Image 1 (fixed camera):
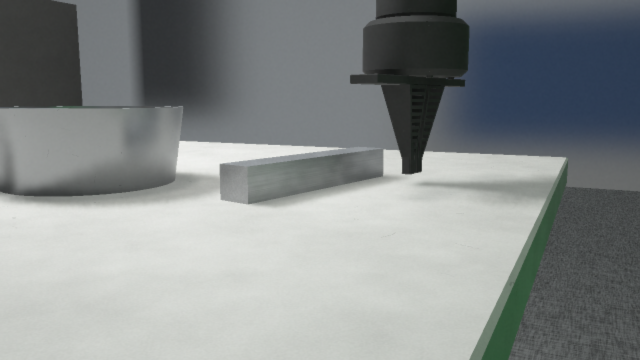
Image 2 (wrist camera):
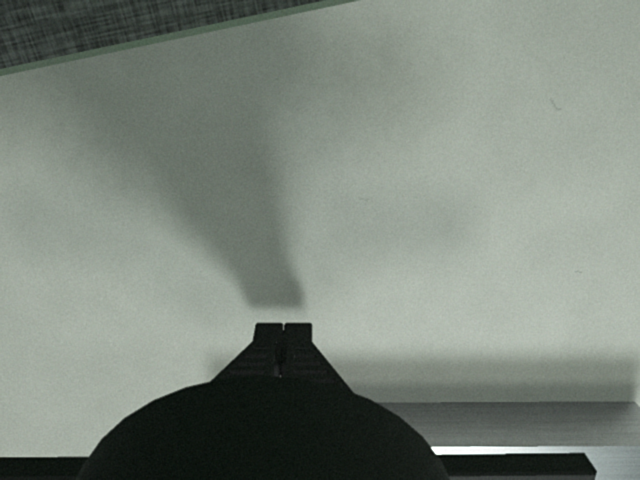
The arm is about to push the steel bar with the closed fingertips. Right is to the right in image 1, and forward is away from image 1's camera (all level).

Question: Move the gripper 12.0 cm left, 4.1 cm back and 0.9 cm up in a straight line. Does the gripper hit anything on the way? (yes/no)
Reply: yes
